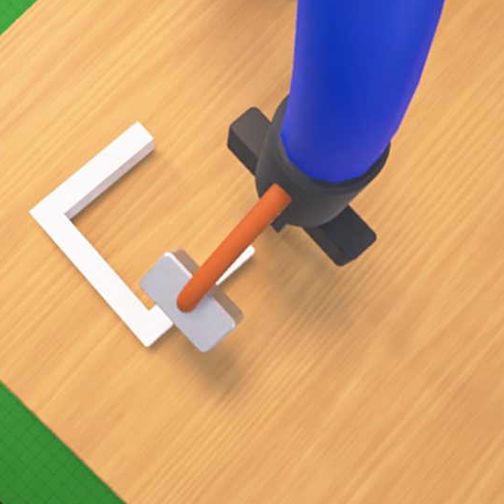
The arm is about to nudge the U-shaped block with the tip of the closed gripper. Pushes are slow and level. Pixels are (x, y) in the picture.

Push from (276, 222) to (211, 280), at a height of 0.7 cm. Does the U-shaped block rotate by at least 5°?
Yes
